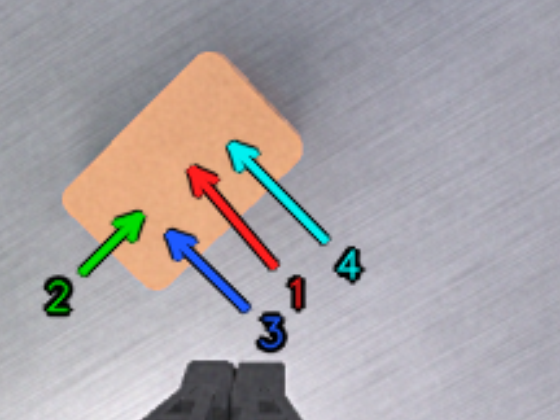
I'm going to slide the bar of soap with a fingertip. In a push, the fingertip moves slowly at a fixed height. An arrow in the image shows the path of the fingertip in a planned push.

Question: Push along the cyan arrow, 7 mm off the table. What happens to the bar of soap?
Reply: It slides, and turns counterclockwise by about 30° (seen from above).
